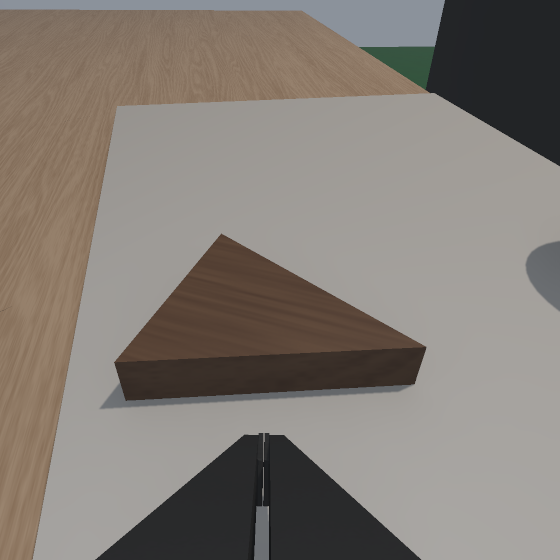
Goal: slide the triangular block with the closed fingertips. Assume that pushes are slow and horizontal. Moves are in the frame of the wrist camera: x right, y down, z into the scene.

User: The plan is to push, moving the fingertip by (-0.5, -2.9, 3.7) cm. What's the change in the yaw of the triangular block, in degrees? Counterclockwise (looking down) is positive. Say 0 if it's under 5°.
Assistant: 0

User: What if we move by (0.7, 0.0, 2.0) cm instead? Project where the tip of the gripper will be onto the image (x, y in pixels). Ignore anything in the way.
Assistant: (290, 427)

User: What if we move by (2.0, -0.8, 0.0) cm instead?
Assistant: (343, 420)
